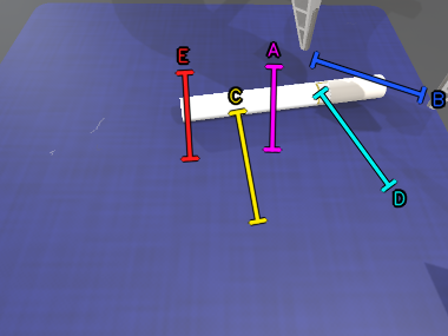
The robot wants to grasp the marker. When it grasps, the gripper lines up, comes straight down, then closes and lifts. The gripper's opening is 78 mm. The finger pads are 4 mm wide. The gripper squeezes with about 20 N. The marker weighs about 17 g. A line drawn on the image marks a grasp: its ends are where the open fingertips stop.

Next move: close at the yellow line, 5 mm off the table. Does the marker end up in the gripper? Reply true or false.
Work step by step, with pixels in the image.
Open fingertips: [237, 112] and [257, 221]
Way in: a finger hits the marker at [234, 96].
Answer: false
